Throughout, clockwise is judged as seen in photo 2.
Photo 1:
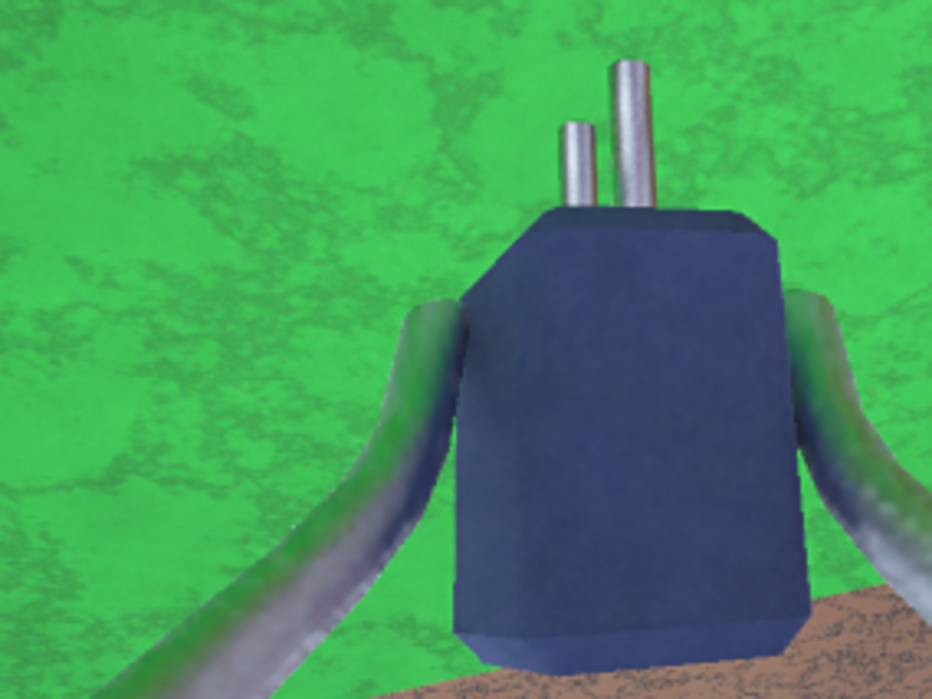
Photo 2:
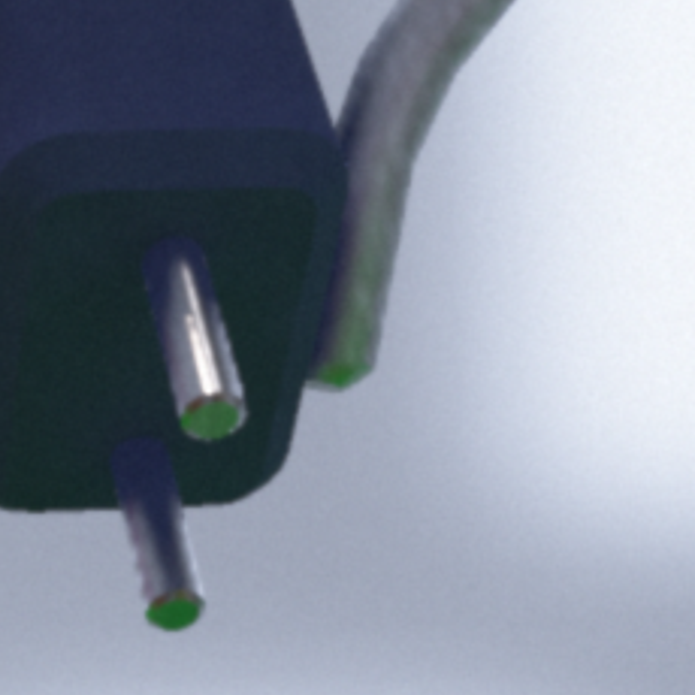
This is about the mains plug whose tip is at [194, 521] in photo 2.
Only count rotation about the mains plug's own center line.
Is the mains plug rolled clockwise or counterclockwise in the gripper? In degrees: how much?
18 degrees counterclockwise
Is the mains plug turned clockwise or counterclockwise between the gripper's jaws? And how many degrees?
18 degrees counterclockwise
